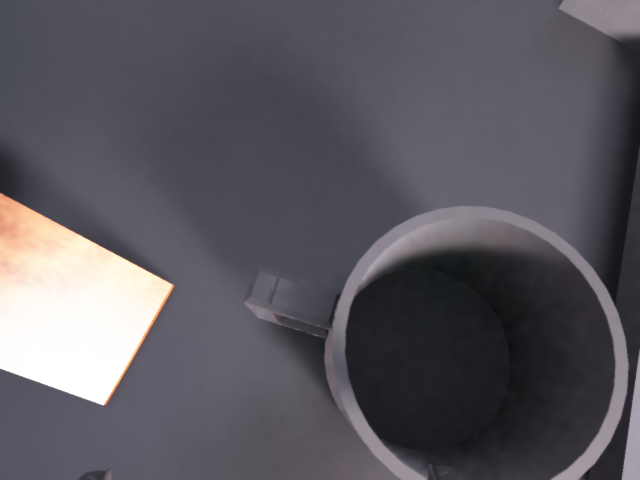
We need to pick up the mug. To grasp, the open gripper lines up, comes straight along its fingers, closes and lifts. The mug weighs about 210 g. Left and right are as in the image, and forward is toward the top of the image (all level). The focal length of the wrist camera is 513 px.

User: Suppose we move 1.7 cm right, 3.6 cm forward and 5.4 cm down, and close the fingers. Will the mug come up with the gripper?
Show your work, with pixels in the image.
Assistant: Open fingertips: [230, 334] and [436, 332]
Their height above the table: 4.1 cm
Way in: clear.
The fingers overlap it by 4.7 cm from their tips.
Width at the pads: 0.8 cm
Once gripped, the pads press on it about 10° from head-on.
Weight: about 210 g
Center of mass: [422, 348]
The pads can hold that.
Answer: Yes.

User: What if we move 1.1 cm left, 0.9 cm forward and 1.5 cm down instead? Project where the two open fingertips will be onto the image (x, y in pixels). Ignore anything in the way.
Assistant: [92, 428] and [369, 425]

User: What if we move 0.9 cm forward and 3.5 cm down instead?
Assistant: [159, 420] and [400, 418]
